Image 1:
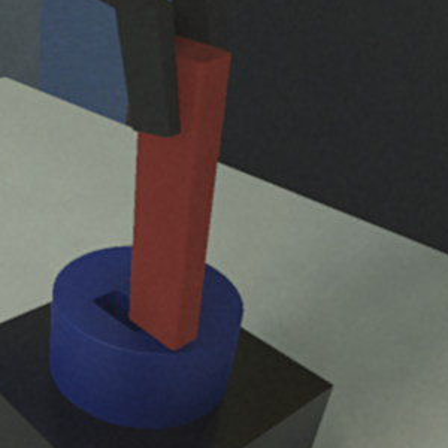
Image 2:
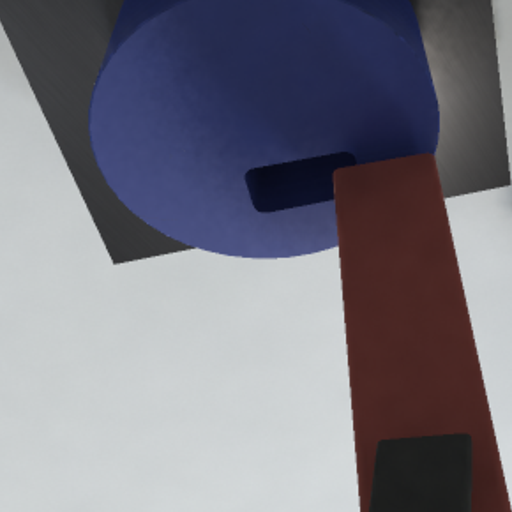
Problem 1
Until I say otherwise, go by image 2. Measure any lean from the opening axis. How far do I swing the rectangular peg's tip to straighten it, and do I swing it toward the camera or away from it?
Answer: 5°, away from the camera
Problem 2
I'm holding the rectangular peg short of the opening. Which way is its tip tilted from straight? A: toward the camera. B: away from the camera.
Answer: A
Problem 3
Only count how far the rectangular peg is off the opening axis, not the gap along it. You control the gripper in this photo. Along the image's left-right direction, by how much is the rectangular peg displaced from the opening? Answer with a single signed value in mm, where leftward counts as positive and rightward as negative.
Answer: -13.7 mm
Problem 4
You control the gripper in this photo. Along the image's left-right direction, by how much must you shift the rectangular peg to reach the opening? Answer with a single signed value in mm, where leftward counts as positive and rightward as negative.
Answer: +13.7 mm
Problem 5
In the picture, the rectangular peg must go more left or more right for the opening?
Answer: More left
